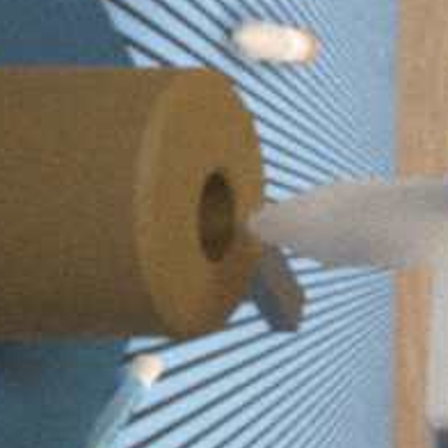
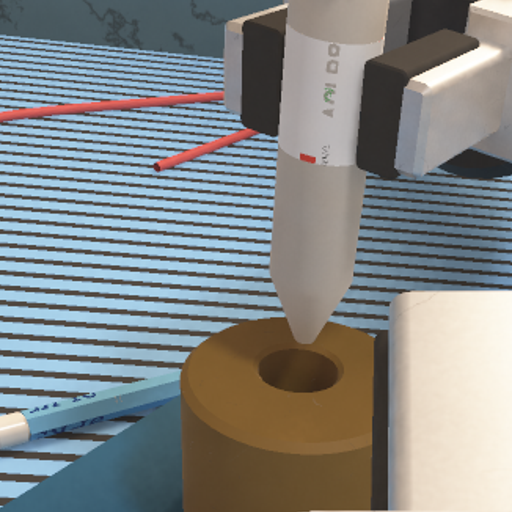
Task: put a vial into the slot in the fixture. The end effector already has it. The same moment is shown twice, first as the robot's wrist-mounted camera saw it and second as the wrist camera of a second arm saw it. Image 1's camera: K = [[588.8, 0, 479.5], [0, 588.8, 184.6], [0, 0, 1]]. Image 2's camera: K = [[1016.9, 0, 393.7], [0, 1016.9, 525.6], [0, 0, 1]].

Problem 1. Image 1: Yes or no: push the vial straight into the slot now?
No. Move the vial 1 mm toward the top of the picture and 1 mm further from the camera. Then slide it straight in.
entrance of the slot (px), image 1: (221, 217)
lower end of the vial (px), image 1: (252, 224)
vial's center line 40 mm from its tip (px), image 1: (435, 222)
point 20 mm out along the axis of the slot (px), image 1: (312, 217)
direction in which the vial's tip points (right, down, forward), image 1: [-1.00, 0.01, 0.03]
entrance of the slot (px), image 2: (298, 366)
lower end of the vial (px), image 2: (304, 338)
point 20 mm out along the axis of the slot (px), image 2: (303, 295)
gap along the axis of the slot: 7 mm
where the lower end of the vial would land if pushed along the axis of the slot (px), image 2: (302, 363)
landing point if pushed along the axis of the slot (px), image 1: (219, 224)
